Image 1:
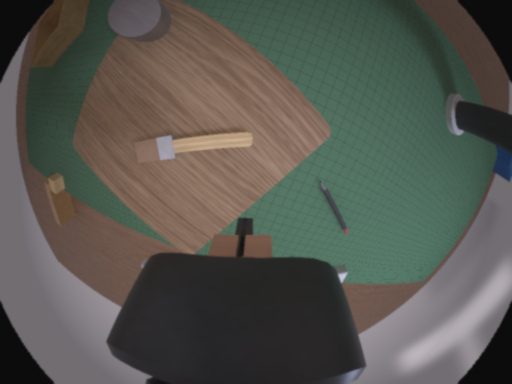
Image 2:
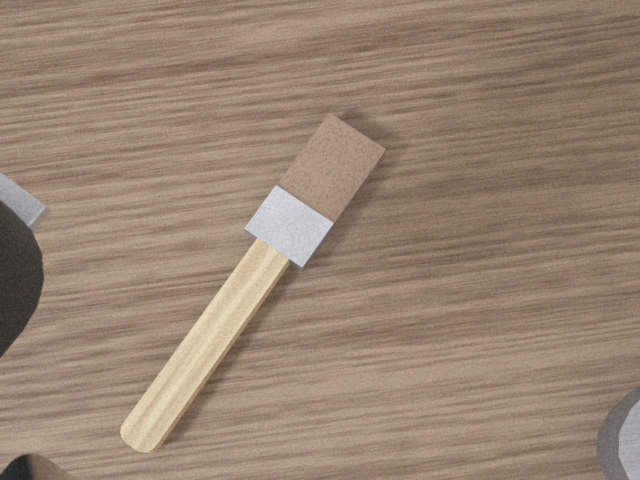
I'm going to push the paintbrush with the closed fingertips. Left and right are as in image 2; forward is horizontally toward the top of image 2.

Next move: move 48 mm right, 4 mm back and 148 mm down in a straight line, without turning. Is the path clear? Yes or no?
No
